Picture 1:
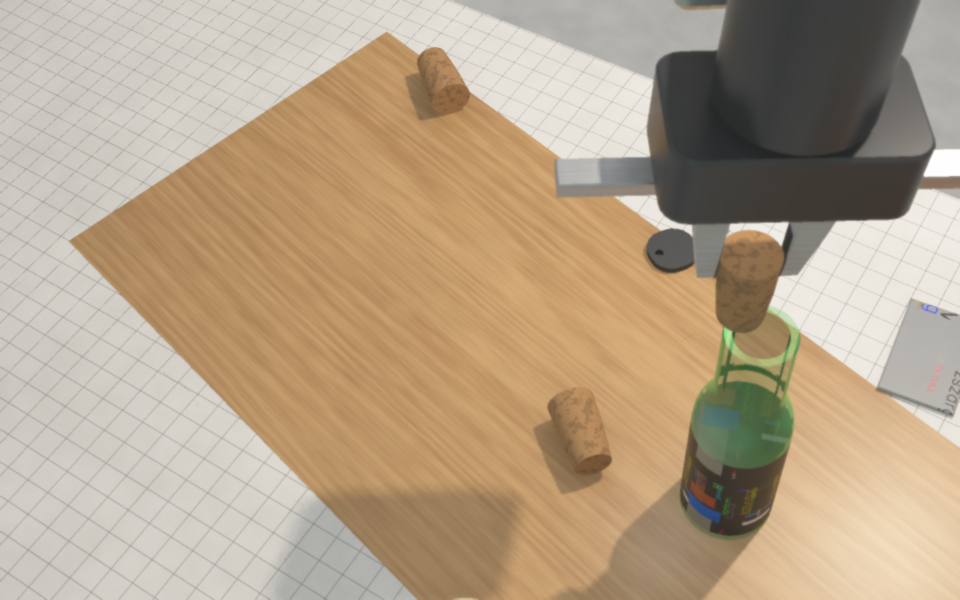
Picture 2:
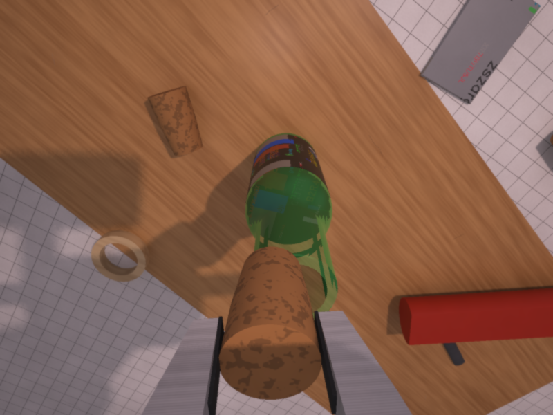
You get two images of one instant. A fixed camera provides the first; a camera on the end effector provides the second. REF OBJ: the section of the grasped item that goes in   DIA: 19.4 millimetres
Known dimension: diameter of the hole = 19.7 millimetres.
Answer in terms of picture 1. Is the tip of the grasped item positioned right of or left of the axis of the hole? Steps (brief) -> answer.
Leading end at (739, 313), hole at (761, 334)
Gap along the axis ≈ 1.4 mm
Pushed straight in, it lands at (739, 315)
Its miss has a component of 25.5 px left
Scale that way ≈ 3.02 px/mm
Offset = 25.5 / 3.02 = 8.4 mm
Answer: Left

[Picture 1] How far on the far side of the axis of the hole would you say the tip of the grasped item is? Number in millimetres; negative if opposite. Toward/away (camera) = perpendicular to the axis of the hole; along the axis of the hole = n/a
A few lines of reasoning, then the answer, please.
Picture 1: leading end at (739, 313), hole at (761, 334)
Picture 2: leading end at (271, 271), hole at (293, 292)
Let g be the gap along the axis, d the offset away from picture 1's camera, and s the offset to the right in picture 1
s ≈ -8.4 mm
In picture 1 it looks 5.6 mm out along the axis: 0.58 g + 0.82 d + 0.01 s = 5.6
In picture 2 it looks -5.9 mm out along the axis: 0.62 g - 0.74 d + 0.28 s = -5.9
Solving: g = 1.4 mm, d = 6.0 mm
Answer: 6.0

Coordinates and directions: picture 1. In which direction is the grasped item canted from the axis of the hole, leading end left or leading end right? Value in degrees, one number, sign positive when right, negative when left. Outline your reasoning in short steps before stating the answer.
Leading end at (739, 313)
30 mm back along its center line: (750, 258)
If it were straight, that would be at (750, 259)
The difference has a component of 0.2 px right
At about 3.18 px/mm, that's 0.2 / 3.18 = 0.1 mm
Its rear end leans asin(0.1 / 30) = 0° that way
Answer: 0
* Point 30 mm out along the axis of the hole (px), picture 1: (773, 281)
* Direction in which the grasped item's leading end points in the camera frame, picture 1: [0.05, 0.59, 0.80]
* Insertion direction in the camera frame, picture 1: [0.06, 0.59, 0.81]
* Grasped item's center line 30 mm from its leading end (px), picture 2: (270, 355)
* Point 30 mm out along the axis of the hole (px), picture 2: (299, 378)
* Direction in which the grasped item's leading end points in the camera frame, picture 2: [0.00, -0.42, 0.91]
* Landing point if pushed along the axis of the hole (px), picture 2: (271, 268)
